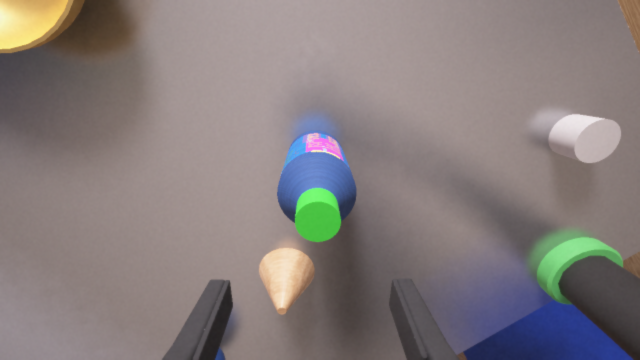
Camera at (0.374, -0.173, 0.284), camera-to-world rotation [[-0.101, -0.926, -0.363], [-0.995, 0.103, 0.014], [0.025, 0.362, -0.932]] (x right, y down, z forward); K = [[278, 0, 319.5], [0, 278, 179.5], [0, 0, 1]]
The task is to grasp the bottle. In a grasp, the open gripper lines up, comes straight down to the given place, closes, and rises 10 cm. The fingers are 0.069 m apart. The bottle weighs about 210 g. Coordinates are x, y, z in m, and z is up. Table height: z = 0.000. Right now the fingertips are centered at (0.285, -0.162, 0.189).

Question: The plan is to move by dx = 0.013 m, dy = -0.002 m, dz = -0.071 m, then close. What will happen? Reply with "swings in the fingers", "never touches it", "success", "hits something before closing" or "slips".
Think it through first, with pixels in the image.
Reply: Open fingertips: (260, 196) and (365, 196)
Their height above the table: 0.118 m
Way in: clear.
The fingers overlap it by 0.018 m from their tips.
Width at the pads: 0.027 m
Once gripped, the pads press on it about 10° from head-on.
Weight: about 210 g
Center of mass: (316, 176), 0.009 m horizontally from the middle of where it's gripped
The pads can hold that.
Answer: success
